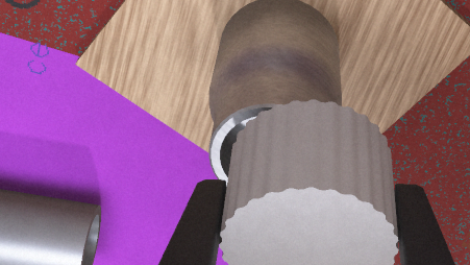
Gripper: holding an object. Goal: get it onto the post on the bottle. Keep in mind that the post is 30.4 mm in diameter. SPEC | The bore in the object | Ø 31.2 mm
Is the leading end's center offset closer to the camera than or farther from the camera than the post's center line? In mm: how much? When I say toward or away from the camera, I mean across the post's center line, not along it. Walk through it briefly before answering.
Leading end at (311, 160), post at (270, 158)
Gap along the axis ≈ 9.3 mm
Pushed straight on, it lands at (311, 137)
Its miss has a component of 22.0 px closer to the camera
Scale that way ≈ 3.39 px/mm
Offset = 22.0 / 3.39 = 6.5 mm
Answer: closer, 6.5 mm
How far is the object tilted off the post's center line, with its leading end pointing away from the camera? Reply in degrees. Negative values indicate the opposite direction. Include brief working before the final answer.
If it were straight, the object would be seen about 36° from end-on
It's seen about 45° from end-on
Its back end leans 45 - 36 = 9° farther from the camera, so its leading end points closer to the camera
Answer: -9
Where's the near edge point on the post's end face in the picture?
(272, 107)
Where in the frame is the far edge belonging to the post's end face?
(269, 204)
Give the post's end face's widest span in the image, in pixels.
120 px
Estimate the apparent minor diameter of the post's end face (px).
96 px
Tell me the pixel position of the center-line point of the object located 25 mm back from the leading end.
(309, 247)
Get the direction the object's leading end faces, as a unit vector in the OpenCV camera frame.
[0.00, -0.68, 0.73]
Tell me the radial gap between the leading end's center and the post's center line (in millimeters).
11.6 mm
